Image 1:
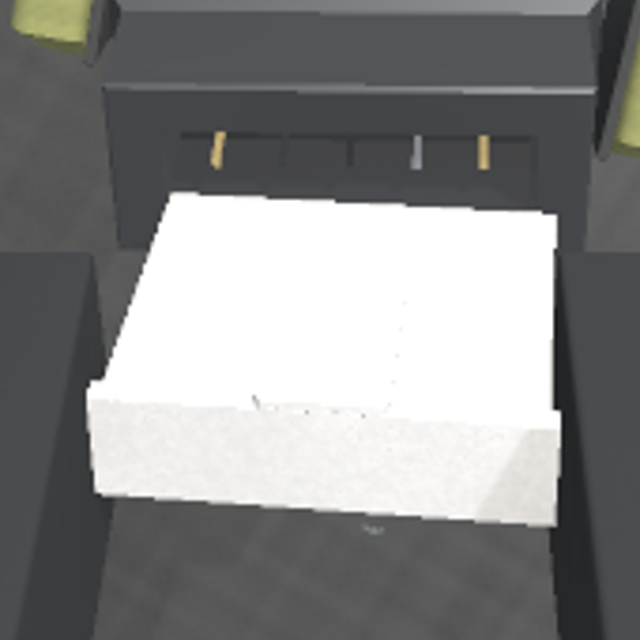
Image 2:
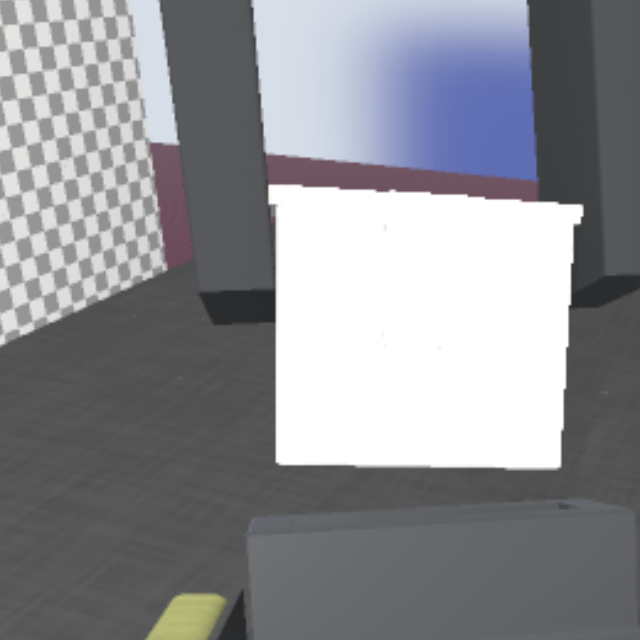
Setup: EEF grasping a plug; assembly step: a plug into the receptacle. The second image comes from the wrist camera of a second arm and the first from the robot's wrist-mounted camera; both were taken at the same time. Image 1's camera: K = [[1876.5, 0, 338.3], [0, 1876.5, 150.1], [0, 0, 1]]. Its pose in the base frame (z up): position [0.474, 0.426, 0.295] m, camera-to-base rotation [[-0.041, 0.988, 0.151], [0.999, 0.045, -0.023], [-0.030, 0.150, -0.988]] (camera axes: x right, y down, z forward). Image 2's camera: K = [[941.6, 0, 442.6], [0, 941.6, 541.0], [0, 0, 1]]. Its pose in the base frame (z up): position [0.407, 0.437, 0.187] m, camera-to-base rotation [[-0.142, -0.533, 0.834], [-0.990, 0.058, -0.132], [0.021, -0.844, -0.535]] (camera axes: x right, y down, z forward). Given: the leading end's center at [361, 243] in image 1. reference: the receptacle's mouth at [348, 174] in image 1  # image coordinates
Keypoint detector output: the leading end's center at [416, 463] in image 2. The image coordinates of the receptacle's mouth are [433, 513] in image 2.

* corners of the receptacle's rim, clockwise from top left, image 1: [159, 131], [539, 136], [534, 217], [165, 211]
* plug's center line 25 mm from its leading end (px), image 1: [328, 421]
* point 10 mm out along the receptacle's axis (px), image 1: [344, 242]
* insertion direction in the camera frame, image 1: [0.04, -0.56, 0.83]
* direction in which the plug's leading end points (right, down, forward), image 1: [0.11, -0.49, 0.86]
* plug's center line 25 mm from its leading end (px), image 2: [423, 245]
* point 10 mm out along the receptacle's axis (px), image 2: [430, 427]
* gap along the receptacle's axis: 5.8 mm
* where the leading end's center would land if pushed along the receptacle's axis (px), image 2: [418, 511]
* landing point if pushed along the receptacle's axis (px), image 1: [363, 204]
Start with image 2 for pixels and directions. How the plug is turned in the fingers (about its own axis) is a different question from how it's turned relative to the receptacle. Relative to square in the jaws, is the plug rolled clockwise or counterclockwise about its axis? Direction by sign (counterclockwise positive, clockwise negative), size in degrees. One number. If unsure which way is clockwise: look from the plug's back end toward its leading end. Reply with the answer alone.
-1
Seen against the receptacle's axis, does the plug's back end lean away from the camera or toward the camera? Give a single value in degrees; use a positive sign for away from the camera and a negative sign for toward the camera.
-4
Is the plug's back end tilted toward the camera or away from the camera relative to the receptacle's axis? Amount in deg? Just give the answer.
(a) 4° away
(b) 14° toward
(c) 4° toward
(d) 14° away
c
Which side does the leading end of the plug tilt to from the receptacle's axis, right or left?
left
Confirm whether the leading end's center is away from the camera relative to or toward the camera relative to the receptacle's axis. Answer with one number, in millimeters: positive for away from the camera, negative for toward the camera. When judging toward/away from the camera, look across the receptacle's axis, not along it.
+3.0
